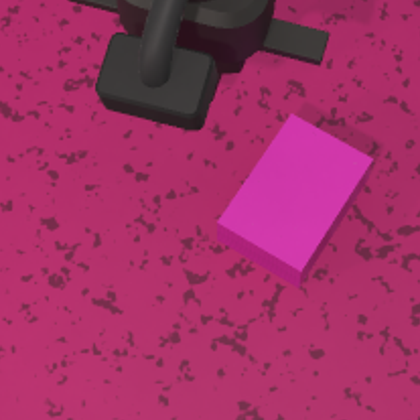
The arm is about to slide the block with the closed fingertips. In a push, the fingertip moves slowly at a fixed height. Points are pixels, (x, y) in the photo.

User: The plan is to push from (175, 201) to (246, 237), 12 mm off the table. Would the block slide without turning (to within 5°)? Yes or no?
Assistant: No
